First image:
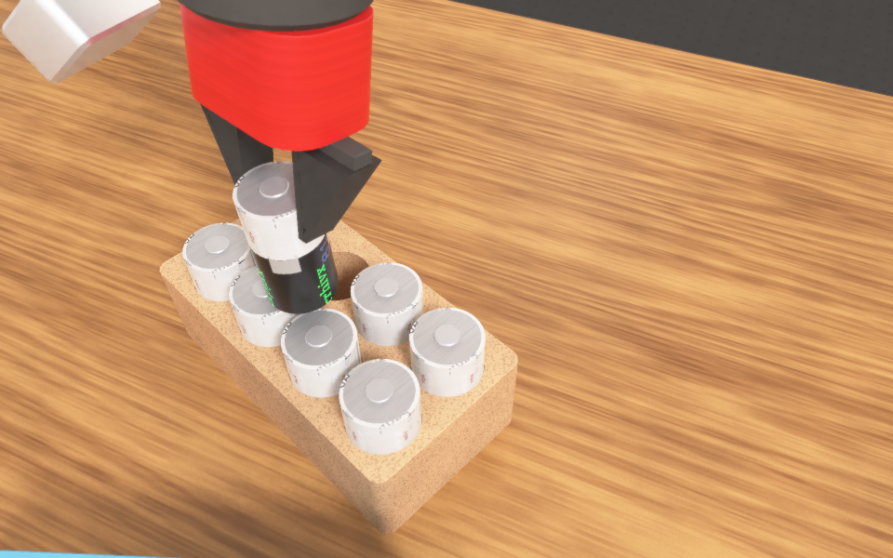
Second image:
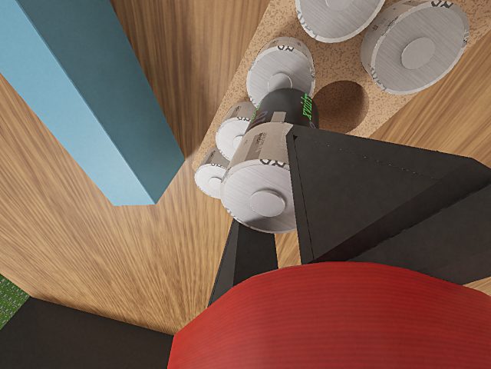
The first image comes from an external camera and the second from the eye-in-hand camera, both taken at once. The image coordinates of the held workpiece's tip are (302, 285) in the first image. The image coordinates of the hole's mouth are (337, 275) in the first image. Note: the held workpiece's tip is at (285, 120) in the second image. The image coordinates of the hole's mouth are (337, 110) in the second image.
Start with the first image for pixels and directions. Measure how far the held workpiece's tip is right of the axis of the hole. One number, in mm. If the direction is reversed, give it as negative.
-17.1
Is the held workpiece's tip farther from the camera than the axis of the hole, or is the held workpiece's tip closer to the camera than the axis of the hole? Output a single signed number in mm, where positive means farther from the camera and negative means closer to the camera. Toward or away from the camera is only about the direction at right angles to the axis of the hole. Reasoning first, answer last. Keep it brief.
The first image: tip at (302, 285), hole at (337, 275)
The second image: tip at (285, 120), hole at (337, 110)
Let g be the gap along the axis, d the offset away from the first image's camera, and s the offset to the right in the first image
s ≈ -17.1 mm
In the first image it looks -1.9 mm out along the axis: 0.68 g + 0.74 d + 0.03 s = -1.9
In the second image it looks -24.7 mm across the axis (right is positive): 1.0 d + 0.05 s = -24.7
Solving: g = 23.9 mm, d = -23.8 mm
Answer: -23.8
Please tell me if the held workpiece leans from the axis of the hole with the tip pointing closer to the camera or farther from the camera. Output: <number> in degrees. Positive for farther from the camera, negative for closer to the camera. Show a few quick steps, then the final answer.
Tip at (302, 285)
50 mm back along its center line: (280, 208)
If it were straight, that would be at (283, 204)
The difference has a component of 3.0 px closer to the camera
At about 1.65 px/mm, that's 3.0 / 1.65 = 1.8 mm
Its rear end leans asin(1.8 / 50) = 2° that way, so its tip points farther from the camera
Answer: 2
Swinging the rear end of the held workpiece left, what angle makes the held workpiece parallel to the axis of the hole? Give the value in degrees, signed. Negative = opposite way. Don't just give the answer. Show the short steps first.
Tip at (302, 285)
50 mm back along its center line: (280, 208)
If it were straight, that would be at (283, 204)
The difference has a component of 3.6 px left
At about 2.52 px/mm, that's 3.6 / 2.52 = 1.4 mm
Its rear end leans asin(1.4 / 50) = 2° that way, so its tip points right
Answer: -2
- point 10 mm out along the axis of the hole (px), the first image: (334, 261)
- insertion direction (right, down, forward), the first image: [0.01, 0.66, 0.75]
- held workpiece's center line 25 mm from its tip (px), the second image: (280, 144)
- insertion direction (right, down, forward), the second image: [0.19, -0.66, 0.73]
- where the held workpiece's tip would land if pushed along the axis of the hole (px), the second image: (288, 102)
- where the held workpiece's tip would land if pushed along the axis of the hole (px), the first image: (310, 318)
